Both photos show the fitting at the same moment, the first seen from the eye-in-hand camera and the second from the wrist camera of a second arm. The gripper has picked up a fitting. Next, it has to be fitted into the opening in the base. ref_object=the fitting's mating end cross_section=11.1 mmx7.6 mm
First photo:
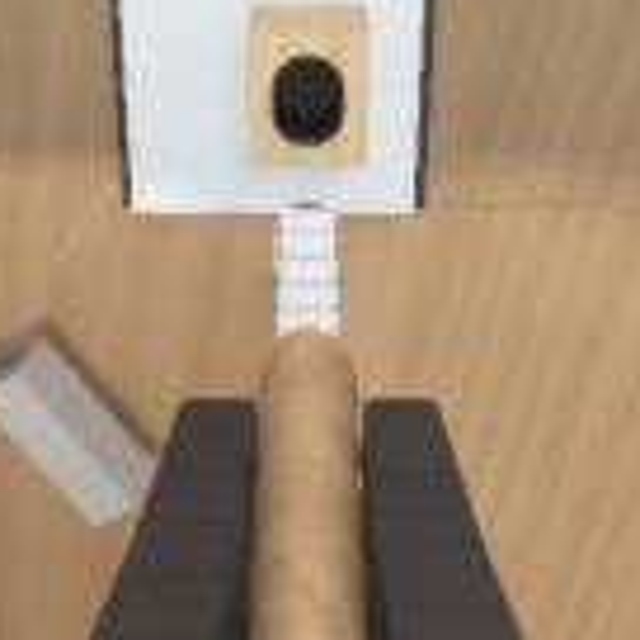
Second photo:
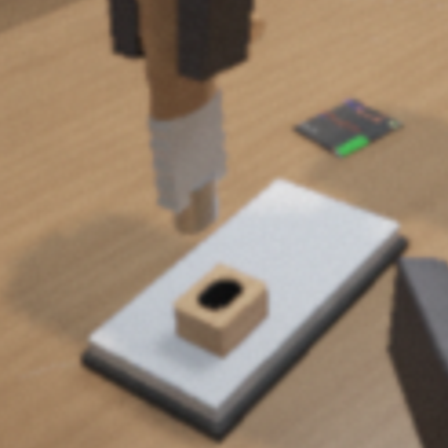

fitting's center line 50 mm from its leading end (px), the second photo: (175, 8)
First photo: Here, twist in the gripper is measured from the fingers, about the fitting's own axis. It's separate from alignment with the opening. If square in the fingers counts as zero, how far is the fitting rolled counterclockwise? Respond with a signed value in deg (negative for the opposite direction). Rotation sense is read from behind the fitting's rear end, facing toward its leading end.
0
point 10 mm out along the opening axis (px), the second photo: (217, 259)
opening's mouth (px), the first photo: (308, 101)
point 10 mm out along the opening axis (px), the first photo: (307, 138)
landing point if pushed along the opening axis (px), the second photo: (205, 307)
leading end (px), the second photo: (196, 221)
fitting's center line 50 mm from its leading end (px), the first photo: (307, 544)
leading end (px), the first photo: (307, 241)
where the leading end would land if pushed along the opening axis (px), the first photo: (307, 142)
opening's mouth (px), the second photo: (220, 293)
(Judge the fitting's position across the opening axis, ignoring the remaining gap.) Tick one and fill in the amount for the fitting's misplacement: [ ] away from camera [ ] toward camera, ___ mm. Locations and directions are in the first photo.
Away from camera, 5.6 mm
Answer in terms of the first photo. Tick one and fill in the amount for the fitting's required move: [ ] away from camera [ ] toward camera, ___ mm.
Toward camera, 5.6 mm
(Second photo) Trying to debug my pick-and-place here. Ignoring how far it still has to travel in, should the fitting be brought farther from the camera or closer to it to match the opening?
Farther
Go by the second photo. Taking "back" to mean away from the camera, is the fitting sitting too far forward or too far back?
too far forward
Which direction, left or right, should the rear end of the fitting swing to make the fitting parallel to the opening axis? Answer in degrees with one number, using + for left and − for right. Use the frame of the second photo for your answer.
0
